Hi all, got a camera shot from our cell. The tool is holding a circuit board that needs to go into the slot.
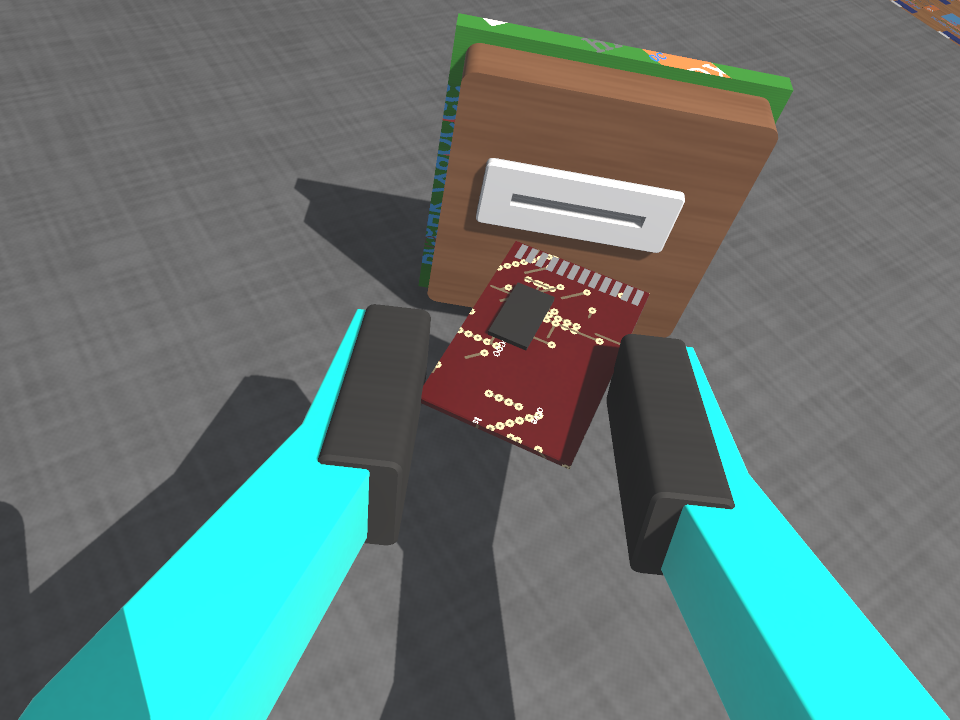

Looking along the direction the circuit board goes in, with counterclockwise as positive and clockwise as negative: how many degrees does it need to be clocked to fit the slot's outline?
-4.1°
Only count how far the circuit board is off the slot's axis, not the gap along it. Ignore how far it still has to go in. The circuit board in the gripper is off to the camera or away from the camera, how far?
To the camera, 4.2 mm.
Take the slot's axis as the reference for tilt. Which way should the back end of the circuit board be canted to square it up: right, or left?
It should be canted right.
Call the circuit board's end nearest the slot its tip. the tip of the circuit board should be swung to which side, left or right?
left
